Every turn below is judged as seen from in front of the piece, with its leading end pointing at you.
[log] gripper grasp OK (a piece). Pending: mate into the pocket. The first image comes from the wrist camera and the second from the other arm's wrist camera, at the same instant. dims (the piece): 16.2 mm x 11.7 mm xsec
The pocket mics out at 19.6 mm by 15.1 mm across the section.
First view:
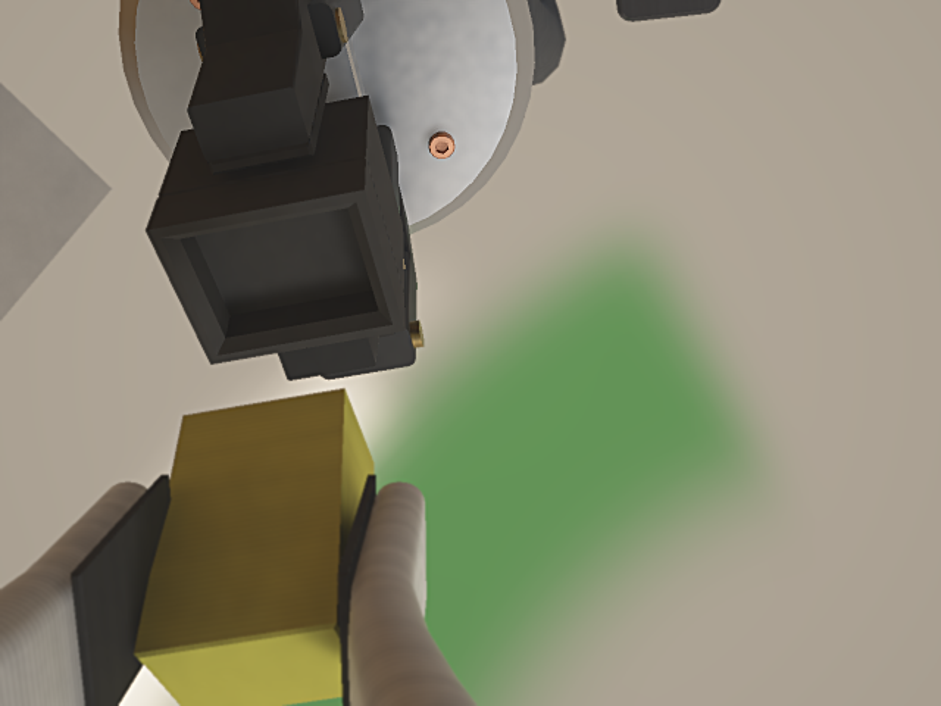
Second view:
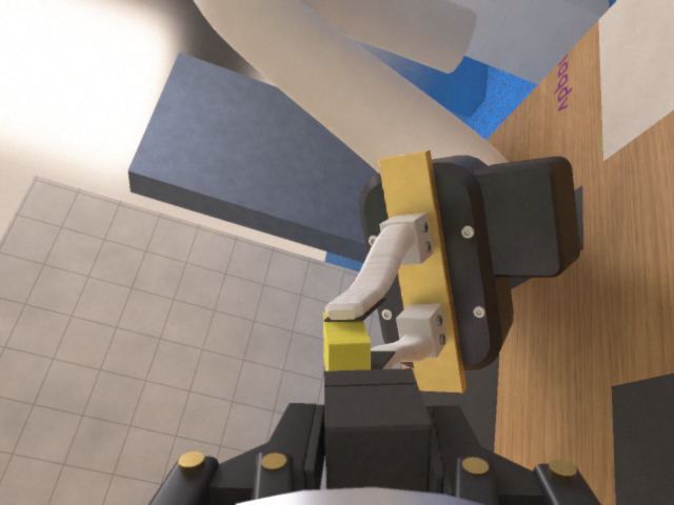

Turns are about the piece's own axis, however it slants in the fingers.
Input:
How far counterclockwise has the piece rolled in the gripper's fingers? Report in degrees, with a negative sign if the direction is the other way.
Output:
-10
